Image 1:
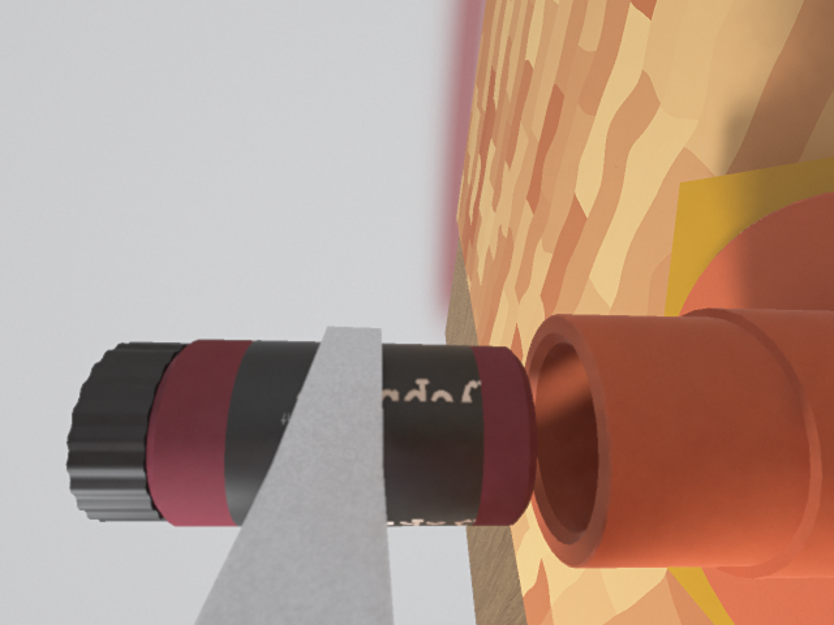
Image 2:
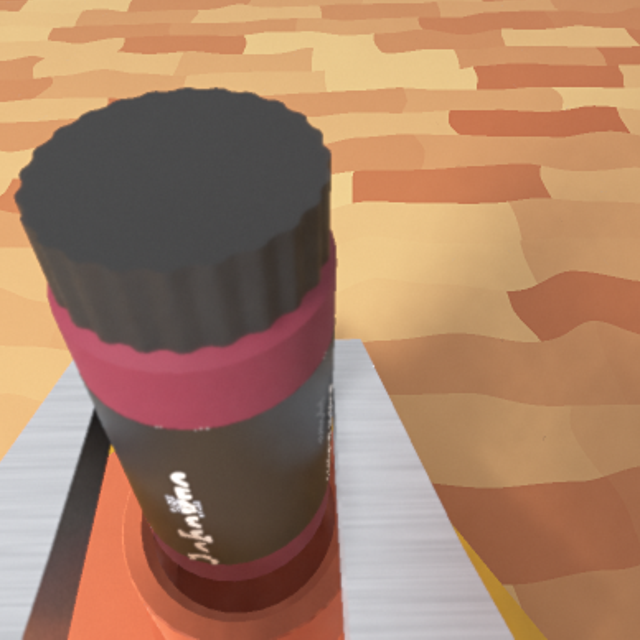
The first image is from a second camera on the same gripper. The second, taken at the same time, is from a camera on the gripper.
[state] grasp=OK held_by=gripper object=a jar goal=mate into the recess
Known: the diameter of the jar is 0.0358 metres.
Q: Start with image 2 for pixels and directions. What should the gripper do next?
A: It's lined up and straight, so slide it straight in.
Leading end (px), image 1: x=512, y=432
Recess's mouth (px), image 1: x=553, y=433
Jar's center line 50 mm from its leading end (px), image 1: x=268, y=429
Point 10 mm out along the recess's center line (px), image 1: x=506, y=432
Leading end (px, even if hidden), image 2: x=238, y=486
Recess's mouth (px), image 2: x=243, y=506
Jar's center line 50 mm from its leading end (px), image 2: x=208, y=326
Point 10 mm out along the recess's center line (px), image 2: x=239, y=484
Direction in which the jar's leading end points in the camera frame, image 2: [0.02, 0.73, 0.68]
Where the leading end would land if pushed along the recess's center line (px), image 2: x=242, y=505
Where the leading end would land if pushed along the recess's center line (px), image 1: x=553, y=432
